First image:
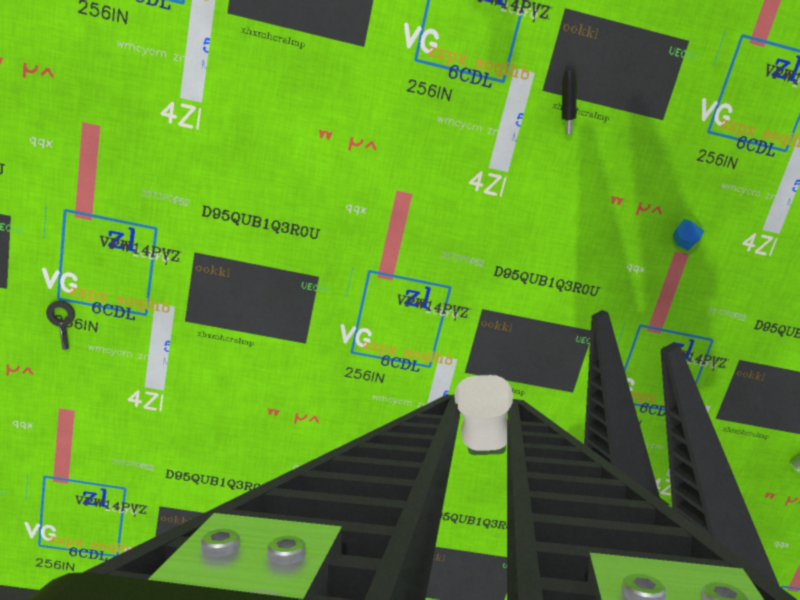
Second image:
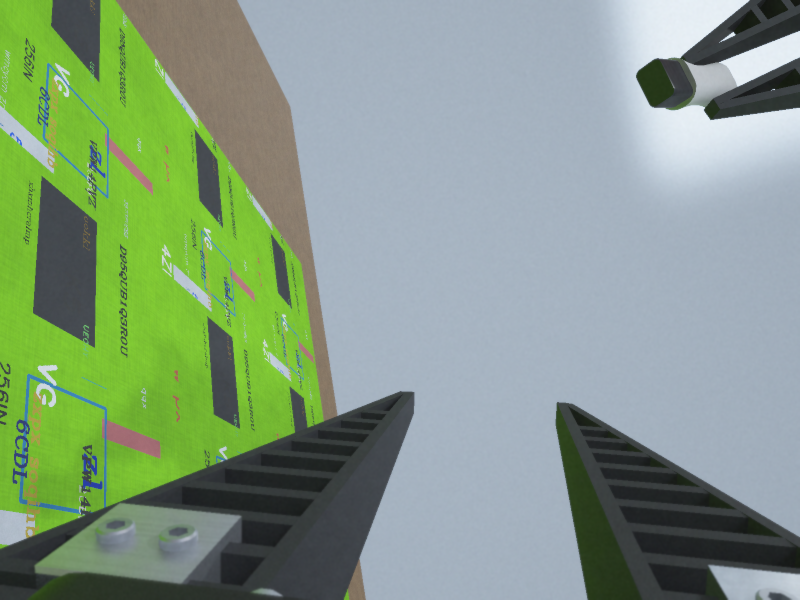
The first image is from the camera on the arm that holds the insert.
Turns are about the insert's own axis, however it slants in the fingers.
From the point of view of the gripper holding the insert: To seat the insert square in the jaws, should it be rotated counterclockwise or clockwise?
clockwise
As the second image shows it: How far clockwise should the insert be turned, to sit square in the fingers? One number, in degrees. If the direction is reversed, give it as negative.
-7
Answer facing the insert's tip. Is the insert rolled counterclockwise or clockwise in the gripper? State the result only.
clockwise
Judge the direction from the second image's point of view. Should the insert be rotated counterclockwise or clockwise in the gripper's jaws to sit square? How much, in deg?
counterclockwise, 7°
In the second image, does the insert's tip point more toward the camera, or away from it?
toward
